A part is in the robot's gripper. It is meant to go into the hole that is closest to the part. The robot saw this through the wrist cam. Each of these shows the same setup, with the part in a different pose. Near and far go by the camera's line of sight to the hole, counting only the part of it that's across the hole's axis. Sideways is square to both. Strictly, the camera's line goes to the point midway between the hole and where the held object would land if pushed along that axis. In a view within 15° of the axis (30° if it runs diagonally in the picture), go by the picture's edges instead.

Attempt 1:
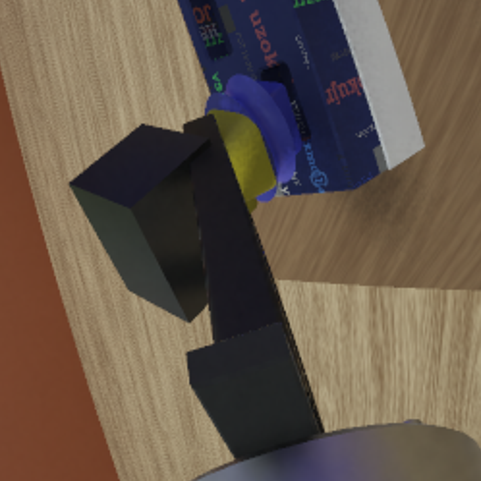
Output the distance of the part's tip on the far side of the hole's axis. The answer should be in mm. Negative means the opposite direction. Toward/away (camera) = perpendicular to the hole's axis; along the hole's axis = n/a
-1.0
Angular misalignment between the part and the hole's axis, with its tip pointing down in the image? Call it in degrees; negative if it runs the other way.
-17
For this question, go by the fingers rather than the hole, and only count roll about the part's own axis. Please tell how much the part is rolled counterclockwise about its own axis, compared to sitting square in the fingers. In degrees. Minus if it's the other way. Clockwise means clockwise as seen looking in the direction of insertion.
0

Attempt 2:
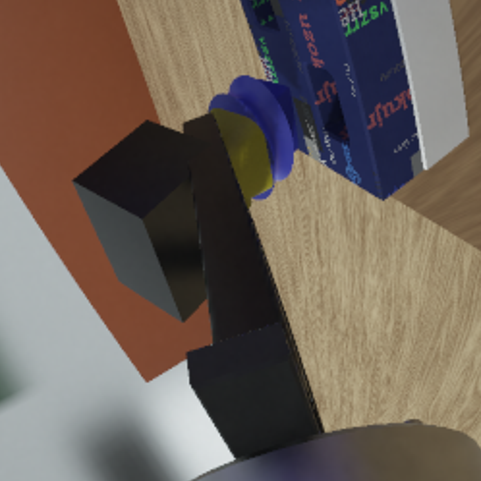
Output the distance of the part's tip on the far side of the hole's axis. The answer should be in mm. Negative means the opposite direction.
8.6
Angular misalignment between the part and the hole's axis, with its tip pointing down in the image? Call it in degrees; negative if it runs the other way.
-10
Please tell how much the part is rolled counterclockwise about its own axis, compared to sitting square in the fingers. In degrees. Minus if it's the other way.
-9

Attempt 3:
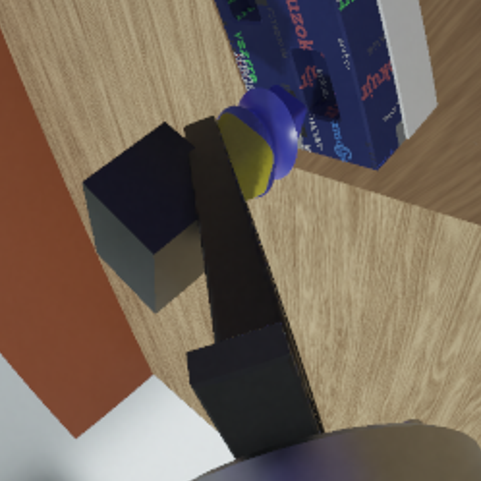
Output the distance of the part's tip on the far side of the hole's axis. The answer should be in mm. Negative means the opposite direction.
2.6
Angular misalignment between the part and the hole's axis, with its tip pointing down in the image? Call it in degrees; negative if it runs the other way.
1
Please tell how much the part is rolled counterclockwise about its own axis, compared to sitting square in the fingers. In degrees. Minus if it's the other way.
-31

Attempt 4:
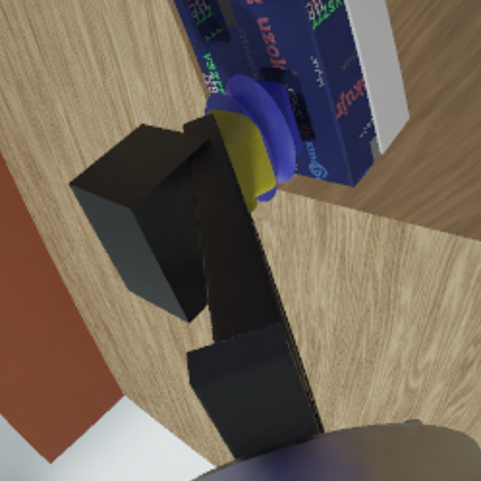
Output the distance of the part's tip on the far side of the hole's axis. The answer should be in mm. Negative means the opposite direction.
0.0
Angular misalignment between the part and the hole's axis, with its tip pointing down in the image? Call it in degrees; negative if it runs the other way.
0
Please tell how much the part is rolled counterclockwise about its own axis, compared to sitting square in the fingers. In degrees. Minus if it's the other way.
0

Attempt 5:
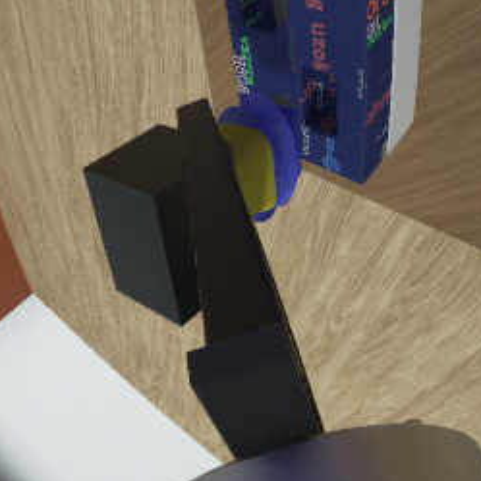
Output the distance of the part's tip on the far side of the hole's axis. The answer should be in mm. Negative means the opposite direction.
5.3
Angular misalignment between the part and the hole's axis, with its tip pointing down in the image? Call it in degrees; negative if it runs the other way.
6
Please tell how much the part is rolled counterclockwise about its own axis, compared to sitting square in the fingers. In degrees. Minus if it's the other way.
-5

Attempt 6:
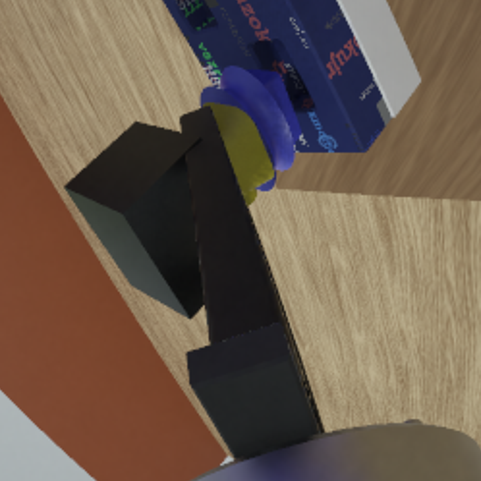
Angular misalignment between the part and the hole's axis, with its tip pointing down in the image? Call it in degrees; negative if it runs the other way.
-1
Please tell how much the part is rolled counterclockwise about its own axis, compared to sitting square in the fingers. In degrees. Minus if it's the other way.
0

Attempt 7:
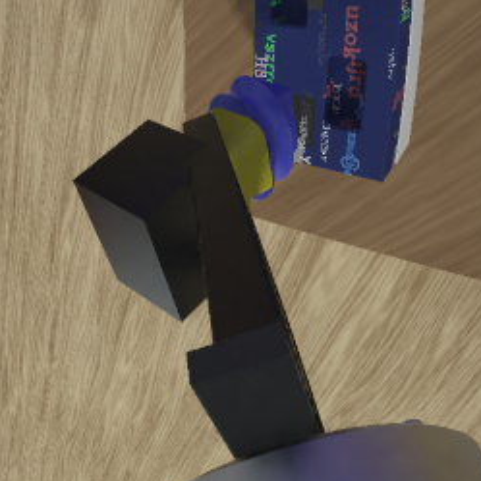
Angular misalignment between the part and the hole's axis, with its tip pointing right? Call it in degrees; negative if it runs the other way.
10
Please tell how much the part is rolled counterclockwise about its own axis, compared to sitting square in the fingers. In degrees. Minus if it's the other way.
-10

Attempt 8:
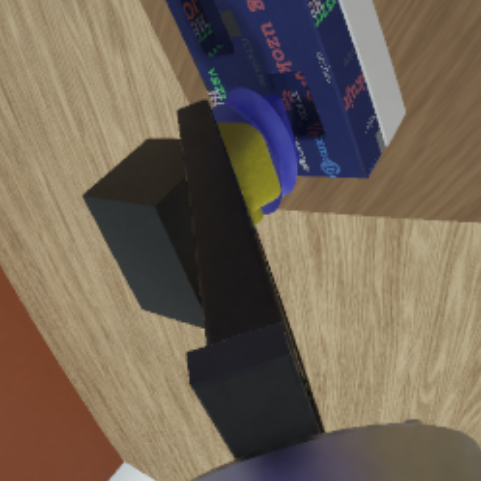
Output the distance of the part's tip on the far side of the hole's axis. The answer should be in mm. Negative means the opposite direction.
1.8
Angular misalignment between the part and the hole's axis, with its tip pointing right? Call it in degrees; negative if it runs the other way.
2
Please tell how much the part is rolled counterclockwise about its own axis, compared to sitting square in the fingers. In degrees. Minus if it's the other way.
3
